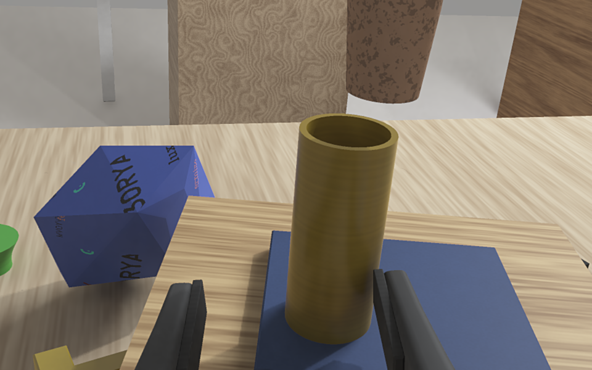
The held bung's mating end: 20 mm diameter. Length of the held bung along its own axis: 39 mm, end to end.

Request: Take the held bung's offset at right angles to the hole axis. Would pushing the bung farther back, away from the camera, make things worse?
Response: No
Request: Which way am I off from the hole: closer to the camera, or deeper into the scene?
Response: Closer to the camera.
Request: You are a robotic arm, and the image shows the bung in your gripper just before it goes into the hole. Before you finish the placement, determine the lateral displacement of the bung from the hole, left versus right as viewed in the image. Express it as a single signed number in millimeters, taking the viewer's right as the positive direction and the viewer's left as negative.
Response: +6.6 mm
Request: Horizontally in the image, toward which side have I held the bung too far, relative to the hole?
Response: The right.
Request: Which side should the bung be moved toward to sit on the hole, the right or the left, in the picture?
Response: left
